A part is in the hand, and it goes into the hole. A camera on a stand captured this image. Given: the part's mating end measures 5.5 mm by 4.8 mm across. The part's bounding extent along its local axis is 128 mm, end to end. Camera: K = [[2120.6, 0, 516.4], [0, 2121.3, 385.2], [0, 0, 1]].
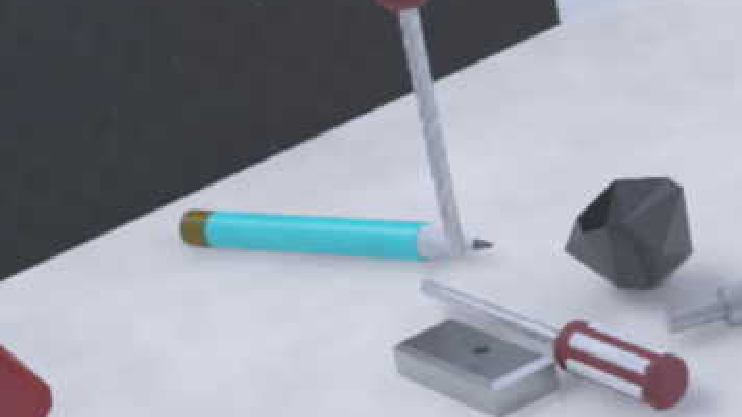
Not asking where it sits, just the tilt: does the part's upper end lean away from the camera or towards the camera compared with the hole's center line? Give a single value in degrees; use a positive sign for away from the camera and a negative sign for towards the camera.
0.7

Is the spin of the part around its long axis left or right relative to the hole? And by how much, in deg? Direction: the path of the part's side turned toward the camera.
Unclear from this view: probably between 46.0° left and 7.0° right. I'd look again from closer, or from another side.

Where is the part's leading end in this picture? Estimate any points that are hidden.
(457, 256)

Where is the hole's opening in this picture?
(481, 350)

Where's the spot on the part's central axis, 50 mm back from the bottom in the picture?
(425, 98)

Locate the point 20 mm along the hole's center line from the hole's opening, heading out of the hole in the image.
(469, 291)

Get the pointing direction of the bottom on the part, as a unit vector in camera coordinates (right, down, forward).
[0.17, 0.89, 0.42]

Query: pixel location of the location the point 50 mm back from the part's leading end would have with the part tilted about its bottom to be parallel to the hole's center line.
(426, 99)

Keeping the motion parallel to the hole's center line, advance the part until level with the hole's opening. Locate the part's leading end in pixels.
(476, 350)
